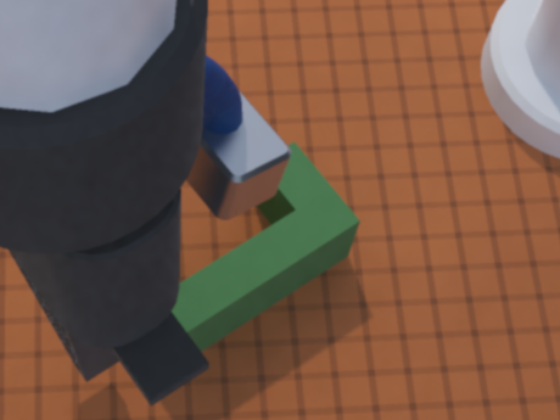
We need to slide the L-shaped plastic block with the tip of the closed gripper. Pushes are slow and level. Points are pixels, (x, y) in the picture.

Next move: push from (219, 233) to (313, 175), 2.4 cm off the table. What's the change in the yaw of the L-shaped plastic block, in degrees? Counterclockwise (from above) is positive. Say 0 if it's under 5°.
-11
